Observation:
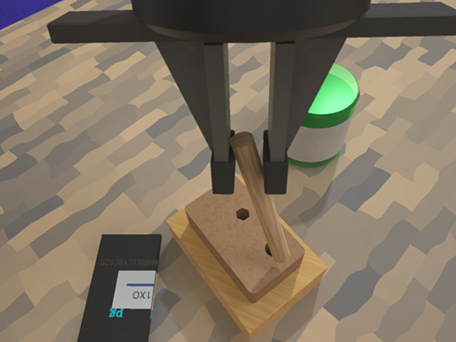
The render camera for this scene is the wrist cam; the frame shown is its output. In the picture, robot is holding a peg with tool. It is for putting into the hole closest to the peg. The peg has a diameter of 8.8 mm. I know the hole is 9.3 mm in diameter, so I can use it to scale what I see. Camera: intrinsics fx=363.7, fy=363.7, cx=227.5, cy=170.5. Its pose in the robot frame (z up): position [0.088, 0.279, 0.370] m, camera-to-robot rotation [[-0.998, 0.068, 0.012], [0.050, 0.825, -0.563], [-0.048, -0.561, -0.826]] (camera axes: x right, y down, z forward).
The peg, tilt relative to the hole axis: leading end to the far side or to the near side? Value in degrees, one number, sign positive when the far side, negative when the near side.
-8
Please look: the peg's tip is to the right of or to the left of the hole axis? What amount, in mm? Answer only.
Right, 4.6 mm
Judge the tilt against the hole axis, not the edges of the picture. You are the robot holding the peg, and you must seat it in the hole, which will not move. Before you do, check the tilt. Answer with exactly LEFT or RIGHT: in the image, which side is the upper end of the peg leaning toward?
LEFT
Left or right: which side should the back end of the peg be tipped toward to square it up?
Right
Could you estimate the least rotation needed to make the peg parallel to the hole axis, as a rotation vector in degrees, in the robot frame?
[-12, -13, 0]
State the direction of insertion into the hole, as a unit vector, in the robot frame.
[0.00, 0.00, -1.00]
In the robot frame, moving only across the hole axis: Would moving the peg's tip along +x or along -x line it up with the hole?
+x
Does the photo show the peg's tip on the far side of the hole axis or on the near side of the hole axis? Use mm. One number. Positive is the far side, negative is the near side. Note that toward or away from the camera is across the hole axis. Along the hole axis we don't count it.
-6.4
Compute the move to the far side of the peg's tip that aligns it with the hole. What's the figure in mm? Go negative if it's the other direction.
6.4
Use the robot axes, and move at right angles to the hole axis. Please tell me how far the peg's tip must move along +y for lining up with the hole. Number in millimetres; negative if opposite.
-7.4
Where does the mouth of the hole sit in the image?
(273, 248)
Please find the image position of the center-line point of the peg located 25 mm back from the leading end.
(271, 226)
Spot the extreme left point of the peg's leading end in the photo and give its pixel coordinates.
(272, 254)
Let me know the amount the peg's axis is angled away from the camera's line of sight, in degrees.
33°
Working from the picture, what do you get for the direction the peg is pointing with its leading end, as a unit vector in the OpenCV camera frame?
[0.28, 0.69, 0.66]
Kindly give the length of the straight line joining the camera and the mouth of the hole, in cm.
20.2 cm
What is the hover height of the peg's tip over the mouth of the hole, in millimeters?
8.8 mm
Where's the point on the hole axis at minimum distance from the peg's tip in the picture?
(274, 241)
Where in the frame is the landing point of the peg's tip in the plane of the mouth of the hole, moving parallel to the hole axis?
(280, 261)
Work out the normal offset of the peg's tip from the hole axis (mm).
7.9 mm
